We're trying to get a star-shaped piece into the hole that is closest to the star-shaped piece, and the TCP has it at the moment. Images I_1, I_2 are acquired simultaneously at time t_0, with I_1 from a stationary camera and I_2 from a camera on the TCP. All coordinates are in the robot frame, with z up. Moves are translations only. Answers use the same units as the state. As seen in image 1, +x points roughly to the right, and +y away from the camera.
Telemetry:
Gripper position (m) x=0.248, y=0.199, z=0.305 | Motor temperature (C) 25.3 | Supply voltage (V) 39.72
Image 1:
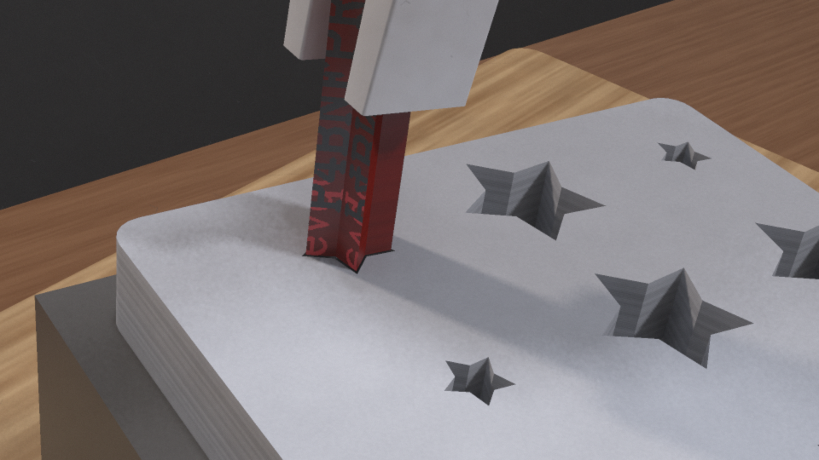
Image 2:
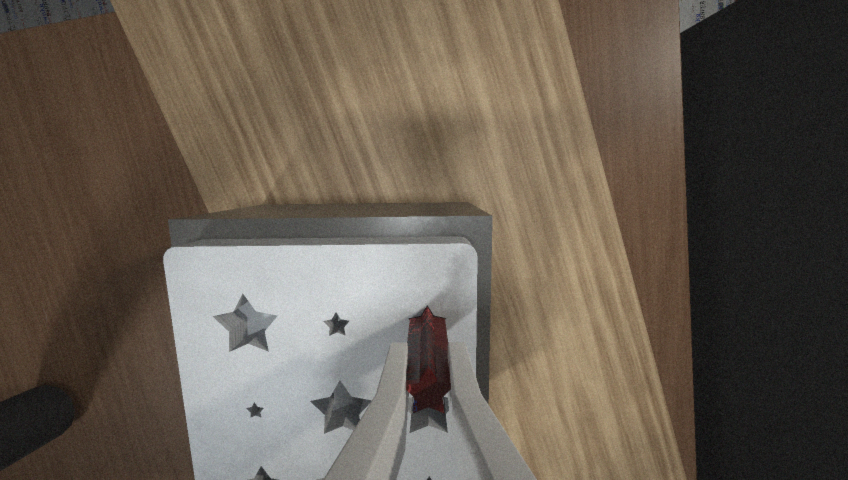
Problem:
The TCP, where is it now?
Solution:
x=0.248, y=0.199, z=0.305
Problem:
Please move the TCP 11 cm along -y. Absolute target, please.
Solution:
x=0.248, y=0.089, z=0.305
